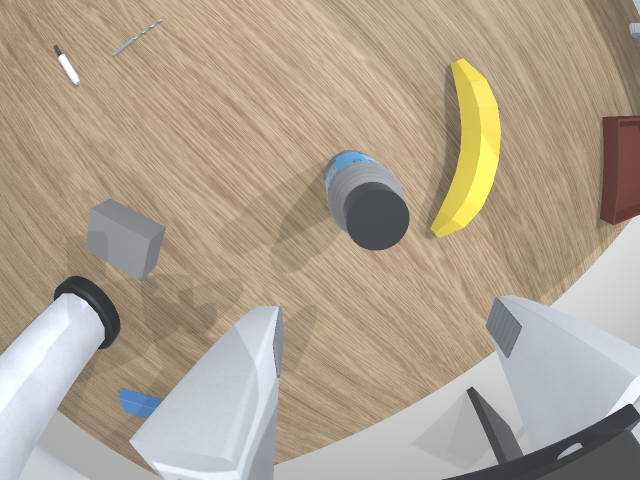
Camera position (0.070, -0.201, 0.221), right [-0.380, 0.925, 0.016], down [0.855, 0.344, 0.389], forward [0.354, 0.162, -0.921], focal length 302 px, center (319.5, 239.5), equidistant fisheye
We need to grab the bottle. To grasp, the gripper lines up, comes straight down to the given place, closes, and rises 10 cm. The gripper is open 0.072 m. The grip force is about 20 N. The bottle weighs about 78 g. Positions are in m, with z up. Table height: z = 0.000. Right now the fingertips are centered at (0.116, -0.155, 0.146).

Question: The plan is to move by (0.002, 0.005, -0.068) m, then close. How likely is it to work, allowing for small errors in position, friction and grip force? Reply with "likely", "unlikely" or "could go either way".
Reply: could go either way
